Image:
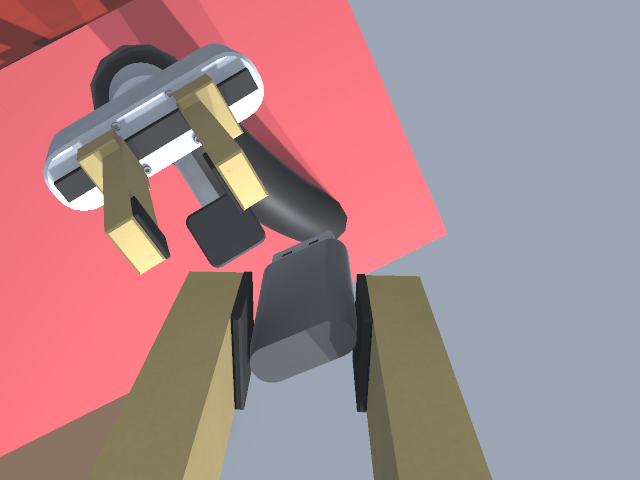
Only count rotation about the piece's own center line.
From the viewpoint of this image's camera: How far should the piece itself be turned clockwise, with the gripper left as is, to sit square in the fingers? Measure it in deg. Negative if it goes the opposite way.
27

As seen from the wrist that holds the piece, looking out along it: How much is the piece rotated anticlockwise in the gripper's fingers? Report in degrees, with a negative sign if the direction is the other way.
27
